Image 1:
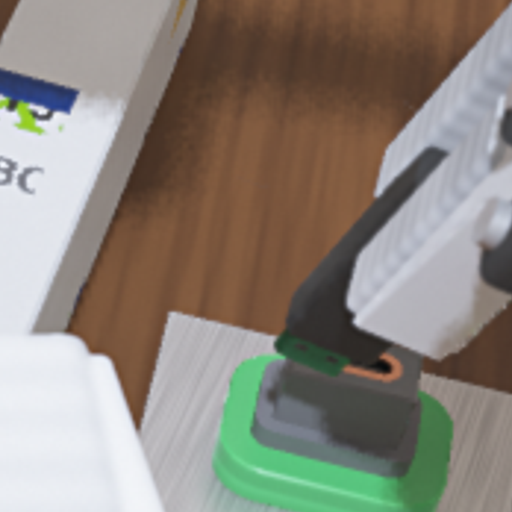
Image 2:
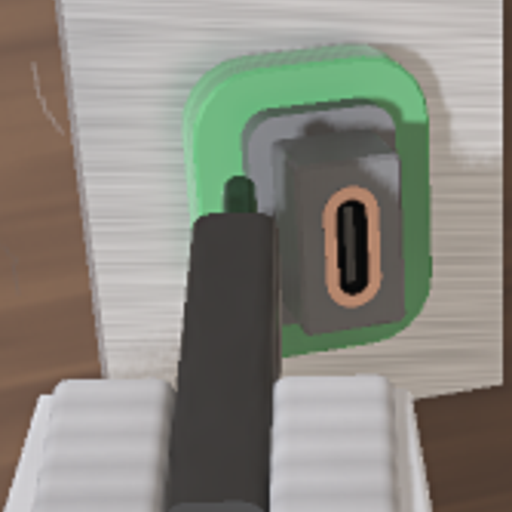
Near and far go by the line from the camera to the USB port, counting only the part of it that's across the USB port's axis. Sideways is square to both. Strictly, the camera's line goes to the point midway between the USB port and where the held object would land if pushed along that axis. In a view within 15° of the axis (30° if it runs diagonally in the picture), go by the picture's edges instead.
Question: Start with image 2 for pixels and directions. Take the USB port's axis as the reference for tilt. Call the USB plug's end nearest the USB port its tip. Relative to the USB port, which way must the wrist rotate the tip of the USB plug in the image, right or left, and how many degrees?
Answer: Left, 15 degrees

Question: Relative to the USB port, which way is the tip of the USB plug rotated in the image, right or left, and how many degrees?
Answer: Right, 15 degrees

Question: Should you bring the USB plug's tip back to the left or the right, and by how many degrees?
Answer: The left, 15°

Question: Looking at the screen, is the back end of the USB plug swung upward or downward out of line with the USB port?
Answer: downward

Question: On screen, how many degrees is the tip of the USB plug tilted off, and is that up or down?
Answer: 14°, up

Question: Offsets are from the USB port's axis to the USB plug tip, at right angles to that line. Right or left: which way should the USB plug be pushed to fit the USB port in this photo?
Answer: It should be pushed to the right.

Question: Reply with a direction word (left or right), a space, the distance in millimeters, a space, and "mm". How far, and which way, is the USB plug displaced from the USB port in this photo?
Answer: left 11 mm

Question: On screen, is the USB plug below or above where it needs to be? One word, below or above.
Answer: above

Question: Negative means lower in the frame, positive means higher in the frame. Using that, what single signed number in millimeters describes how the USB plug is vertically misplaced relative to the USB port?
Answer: +6 mm

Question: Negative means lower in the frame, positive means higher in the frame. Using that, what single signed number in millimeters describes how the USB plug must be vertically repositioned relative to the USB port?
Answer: -6 mm
